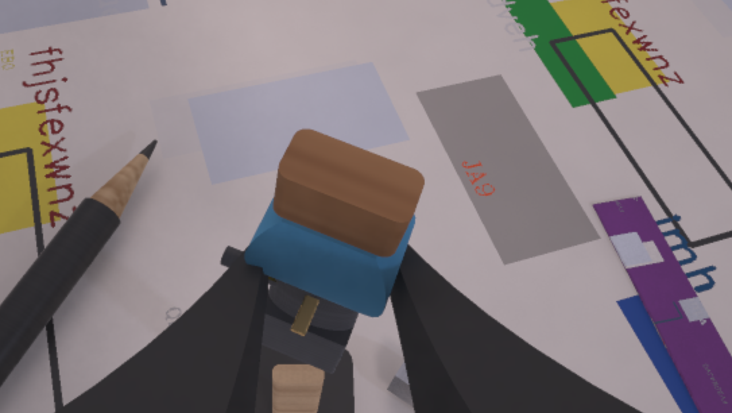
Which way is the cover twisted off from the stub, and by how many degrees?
Clockwise, 21°
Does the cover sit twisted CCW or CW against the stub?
It sits twisted 21° CW.
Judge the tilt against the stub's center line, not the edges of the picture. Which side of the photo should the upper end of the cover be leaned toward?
The left.
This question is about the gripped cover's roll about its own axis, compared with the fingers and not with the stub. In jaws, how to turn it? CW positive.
-21°
